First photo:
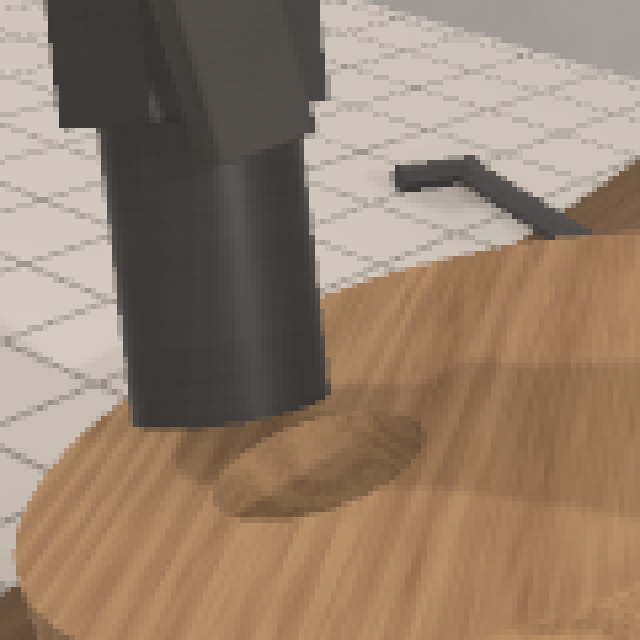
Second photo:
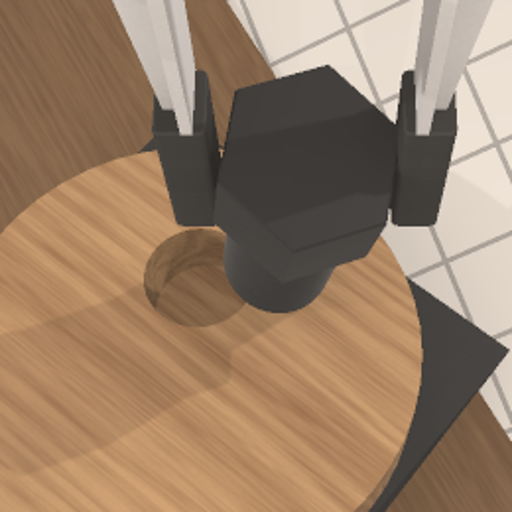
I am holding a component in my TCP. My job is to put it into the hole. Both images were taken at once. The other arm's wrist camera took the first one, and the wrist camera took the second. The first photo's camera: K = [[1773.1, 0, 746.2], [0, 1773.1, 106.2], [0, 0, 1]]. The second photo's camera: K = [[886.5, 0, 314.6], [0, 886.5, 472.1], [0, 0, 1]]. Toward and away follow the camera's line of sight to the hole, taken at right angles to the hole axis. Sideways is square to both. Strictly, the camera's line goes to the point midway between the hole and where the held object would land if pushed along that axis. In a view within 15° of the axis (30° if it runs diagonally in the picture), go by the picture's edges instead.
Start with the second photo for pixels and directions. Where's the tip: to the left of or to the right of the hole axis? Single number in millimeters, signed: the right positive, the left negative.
22
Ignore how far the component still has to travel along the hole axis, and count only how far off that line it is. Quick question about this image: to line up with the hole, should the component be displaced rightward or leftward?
It should be displaced leftward.
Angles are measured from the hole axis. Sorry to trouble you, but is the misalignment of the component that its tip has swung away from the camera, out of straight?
Yes
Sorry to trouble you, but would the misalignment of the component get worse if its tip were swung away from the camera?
Yes
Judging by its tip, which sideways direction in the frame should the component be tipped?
Right
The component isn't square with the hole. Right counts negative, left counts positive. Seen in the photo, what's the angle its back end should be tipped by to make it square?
6.1°
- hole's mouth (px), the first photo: (319, 463)
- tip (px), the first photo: (232, 406)
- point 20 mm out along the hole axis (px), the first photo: (284, 340)
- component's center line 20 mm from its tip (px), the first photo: (217, 278)
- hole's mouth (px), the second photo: (198, 277)
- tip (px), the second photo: (277, 260)
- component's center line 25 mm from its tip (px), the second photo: (287, 229)
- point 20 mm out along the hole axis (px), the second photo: (189, 237)
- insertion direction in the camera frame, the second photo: [0.00, 0.30, 0.95]
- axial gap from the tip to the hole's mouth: 4 mm
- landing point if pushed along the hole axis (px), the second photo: (278, 268)
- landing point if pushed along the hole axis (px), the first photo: (240, 431)
